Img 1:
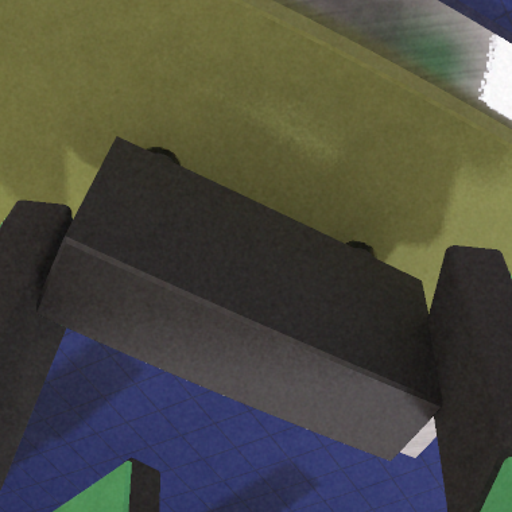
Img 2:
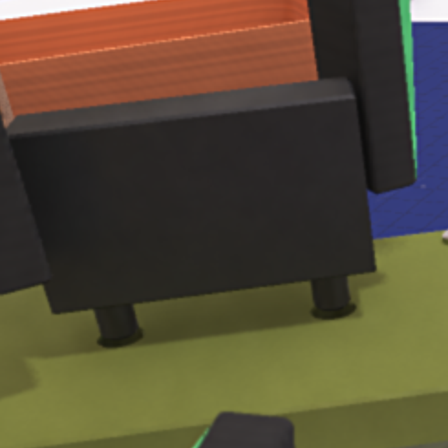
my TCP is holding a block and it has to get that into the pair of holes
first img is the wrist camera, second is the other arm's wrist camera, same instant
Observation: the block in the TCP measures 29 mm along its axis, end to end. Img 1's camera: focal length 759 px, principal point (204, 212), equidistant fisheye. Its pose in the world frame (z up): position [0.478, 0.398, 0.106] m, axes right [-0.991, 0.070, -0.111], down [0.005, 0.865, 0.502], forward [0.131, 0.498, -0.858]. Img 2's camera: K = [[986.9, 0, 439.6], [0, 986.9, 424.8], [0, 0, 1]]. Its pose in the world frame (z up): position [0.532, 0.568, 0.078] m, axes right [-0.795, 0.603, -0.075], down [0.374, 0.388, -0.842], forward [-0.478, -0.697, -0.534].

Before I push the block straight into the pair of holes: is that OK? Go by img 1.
Yes. It's lined up and straight, so push it straight in.
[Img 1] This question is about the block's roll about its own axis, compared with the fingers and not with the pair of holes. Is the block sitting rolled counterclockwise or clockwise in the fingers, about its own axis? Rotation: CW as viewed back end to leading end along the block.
Clockwise
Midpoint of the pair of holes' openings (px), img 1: (258, 216)
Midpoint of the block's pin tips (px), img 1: (259, 216)
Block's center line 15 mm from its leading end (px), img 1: (252, 282)
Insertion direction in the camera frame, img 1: [0.11, -0.50, 0.86]
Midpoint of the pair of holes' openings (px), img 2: (228, 323)
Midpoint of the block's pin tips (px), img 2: (227, 319)
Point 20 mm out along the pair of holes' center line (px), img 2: (198, 183)
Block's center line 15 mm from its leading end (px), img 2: (205, 216)
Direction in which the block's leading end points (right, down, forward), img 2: [0.08, 0.84, 0.53]
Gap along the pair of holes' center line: 0 mm
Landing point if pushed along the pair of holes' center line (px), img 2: (228, 322)
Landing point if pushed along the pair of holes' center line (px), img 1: (259, 214)
